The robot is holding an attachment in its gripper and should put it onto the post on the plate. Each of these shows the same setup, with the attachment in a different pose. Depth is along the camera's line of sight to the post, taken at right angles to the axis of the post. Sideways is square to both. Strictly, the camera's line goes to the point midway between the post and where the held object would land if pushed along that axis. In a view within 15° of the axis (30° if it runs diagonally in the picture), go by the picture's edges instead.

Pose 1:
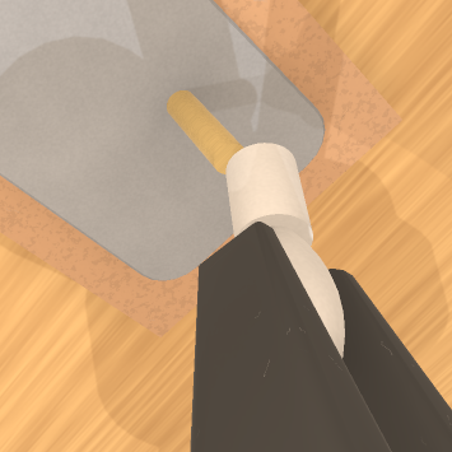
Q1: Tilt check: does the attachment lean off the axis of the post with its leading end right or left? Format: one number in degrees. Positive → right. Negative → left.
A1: 20

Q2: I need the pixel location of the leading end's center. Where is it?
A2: [260, 168]

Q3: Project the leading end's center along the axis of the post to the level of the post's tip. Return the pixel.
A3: [247, 155]

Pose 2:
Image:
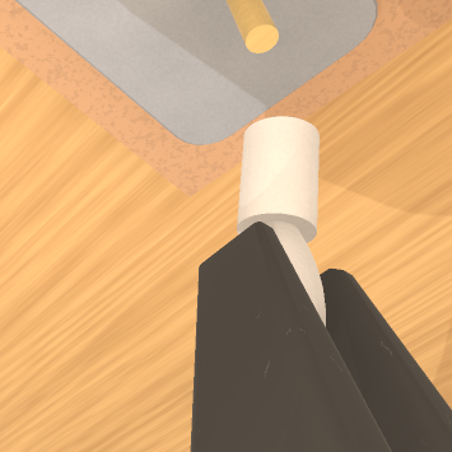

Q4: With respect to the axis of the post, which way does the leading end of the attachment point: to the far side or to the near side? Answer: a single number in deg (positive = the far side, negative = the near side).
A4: -10

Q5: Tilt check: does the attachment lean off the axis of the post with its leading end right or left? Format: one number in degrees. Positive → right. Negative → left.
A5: 21

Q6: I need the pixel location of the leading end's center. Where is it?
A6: [281, 136]

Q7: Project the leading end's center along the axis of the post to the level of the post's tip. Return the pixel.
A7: [242, 46]

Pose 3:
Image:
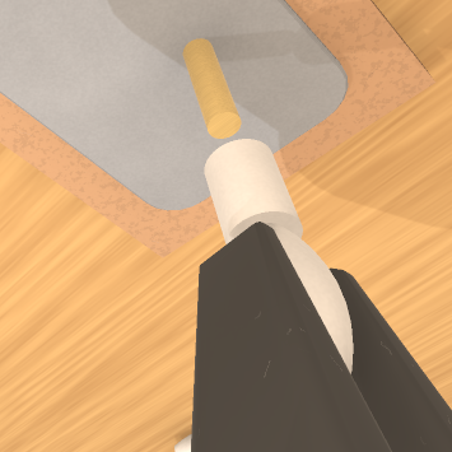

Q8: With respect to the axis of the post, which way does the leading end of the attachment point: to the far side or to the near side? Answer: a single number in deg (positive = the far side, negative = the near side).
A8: 0

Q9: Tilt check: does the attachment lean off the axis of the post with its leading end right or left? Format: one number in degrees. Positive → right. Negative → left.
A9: 0

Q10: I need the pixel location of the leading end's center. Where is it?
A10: [238, 164]

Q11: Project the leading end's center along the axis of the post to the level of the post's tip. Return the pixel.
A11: [224, 125]

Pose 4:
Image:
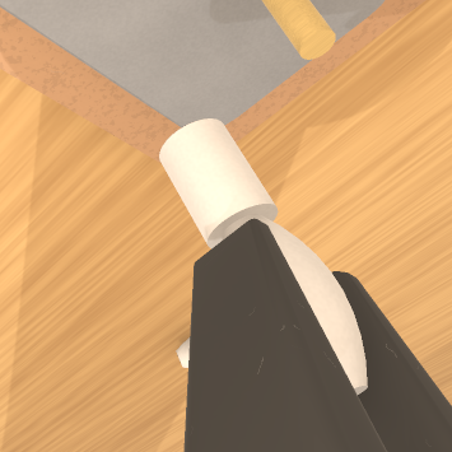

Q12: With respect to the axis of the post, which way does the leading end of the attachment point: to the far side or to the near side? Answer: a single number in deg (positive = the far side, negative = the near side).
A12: -6

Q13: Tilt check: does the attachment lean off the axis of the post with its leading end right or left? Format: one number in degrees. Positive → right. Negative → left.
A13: -2

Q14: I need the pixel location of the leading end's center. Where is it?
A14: [191, 142]

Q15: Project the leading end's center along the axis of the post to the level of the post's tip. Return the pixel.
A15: [175, 112]

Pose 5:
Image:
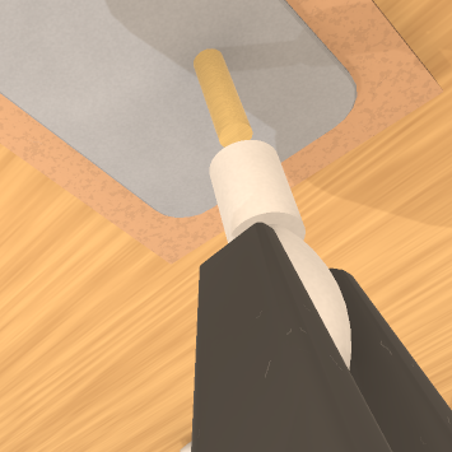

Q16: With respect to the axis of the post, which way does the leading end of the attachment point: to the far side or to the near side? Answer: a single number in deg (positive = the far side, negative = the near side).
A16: 1

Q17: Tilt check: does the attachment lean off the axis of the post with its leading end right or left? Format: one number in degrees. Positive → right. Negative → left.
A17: 2

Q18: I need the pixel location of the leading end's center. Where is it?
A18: [243, 165]

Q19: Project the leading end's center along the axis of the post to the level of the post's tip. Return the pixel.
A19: [229, 128]

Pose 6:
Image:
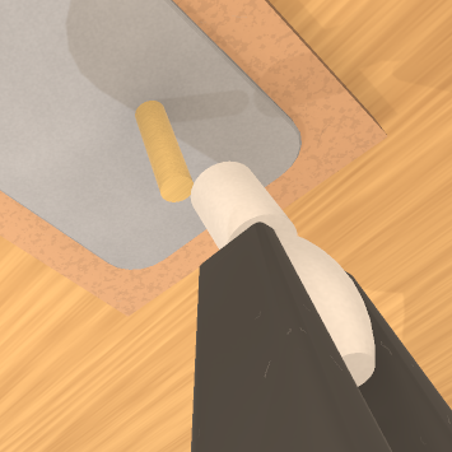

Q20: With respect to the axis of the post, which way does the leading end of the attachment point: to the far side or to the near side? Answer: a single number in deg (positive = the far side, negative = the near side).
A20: 7

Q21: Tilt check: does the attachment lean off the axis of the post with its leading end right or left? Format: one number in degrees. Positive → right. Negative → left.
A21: -7

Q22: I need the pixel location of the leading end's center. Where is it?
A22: [222, 189]

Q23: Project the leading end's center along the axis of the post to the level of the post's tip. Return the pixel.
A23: [218, 180]

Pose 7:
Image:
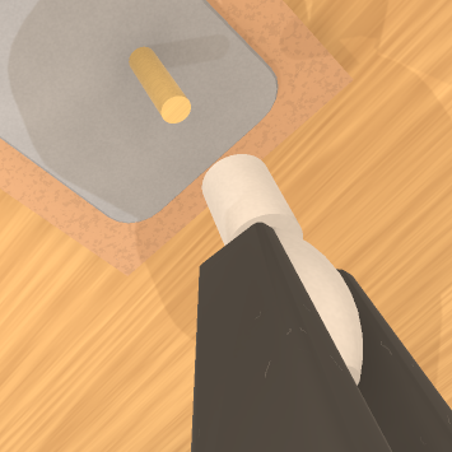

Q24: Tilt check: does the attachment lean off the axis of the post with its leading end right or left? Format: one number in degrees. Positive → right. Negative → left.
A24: 5

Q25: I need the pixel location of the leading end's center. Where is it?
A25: [234, 181]

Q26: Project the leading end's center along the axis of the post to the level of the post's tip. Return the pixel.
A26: [190, 117]

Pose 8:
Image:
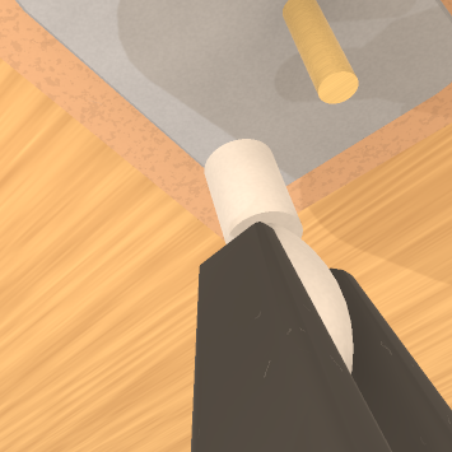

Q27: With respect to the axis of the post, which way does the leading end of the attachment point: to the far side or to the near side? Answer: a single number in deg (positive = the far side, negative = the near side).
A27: -2

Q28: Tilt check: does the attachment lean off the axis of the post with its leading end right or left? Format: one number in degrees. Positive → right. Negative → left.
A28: -2

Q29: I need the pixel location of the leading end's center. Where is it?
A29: [238, 164]

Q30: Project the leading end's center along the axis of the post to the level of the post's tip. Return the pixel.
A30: [237, 162]
